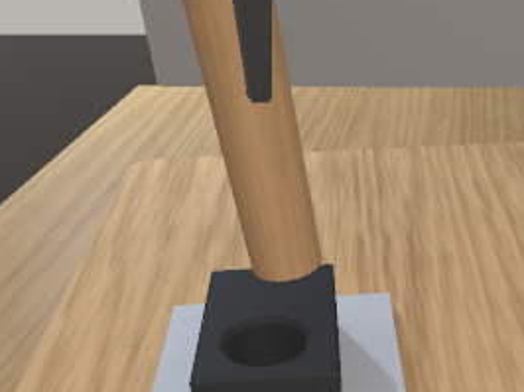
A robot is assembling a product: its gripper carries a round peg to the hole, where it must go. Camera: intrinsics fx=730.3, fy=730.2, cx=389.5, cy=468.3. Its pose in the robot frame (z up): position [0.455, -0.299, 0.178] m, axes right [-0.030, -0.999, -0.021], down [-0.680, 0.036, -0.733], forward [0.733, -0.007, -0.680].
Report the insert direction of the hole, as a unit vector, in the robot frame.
[0.00, 0.00, -1.00]
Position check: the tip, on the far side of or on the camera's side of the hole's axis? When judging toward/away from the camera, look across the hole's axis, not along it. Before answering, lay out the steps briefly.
Tip at (287, 262), hole at (265, 339)
Gap along the axis ≈ 27.1 mm
Pushed straight in, it lands at (296, 332)
Its miss has a component of 3.3 px away from the camera
Scale that way ≈ 1.52 px/mm
Offset = 3.3 / 1.52 = 2.2 mm
=> far side
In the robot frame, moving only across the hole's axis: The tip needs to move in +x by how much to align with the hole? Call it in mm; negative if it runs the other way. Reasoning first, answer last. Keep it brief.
Move right ≈ -11.0 mm, along [0.16, -0.99, 0.00]
Move away from the camera ≈ -2.2 mm, along [0.99, 0.16, 0.00]
x: -11.0 × 0.16 + -2.2 × 0.99 = -3.9 mm
=> -3.9
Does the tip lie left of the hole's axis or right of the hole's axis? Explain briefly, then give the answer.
Tip at (287, 262), hole at (265, 339)
Gap along the axis ≈ 27.1 mm
Pushed straight in, it lands at (296, 332)
Its miss has a component of 31.0 px right
Scale that way ≈ 2.83 px/mm
Offset = 31.0 / 2.83 = 11.0 mm
=> right
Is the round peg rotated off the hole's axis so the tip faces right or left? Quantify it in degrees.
right, 5 degrees
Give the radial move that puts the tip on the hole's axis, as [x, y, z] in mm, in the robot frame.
[-3.9, 10.5, 0.0]
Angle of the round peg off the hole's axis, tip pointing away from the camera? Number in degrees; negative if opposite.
+1
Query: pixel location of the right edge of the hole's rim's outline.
(306, 335)
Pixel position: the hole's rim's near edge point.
(268, 362)
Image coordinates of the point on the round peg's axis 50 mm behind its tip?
(252, 104)
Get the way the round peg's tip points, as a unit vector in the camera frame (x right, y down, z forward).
[0.10, 0.71, 0.70]
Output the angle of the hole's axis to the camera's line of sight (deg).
58 degrees
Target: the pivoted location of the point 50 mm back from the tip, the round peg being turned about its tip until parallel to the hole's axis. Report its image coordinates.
(266, 101)
